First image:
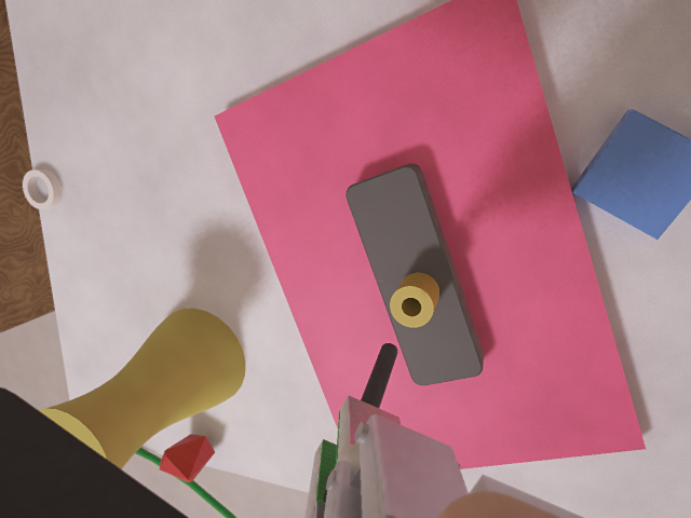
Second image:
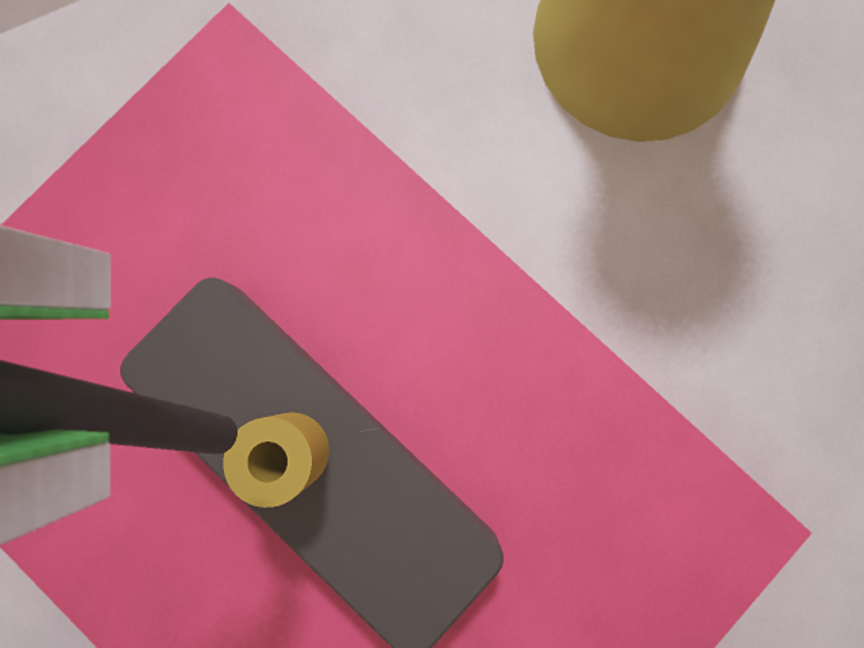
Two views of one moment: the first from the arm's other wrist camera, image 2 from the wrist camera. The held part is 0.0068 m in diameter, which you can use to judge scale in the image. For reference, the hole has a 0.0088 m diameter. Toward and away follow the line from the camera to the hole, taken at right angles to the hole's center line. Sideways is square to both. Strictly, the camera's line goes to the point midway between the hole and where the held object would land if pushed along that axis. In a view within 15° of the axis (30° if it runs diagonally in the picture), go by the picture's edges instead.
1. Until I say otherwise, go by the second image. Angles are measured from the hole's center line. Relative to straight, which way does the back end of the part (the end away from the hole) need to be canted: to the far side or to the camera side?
Camera side

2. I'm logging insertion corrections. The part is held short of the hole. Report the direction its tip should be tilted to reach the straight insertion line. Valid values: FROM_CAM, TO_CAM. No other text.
FROM_CAM

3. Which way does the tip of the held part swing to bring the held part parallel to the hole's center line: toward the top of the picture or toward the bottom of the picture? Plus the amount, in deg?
10 degrees up

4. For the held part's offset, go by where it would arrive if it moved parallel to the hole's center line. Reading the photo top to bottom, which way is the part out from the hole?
Toward the top

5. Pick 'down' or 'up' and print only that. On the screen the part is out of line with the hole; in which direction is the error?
up
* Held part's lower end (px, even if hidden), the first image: (389, 349)
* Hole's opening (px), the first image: (411, 307)
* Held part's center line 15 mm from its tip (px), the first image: (381, 373)
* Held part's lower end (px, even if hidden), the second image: (220, 434)
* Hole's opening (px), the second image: (267, 462)
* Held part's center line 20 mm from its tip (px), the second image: (157, 423)
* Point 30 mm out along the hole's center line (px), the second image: (216, 485)
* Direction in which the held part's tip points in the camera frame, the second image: [0.09, 0.25, 0.96]
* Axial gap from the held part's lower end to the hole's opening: 28 mm
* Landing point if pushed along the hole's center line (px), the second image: (266, 423)
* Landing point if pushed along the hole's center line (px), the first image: (403, 322)
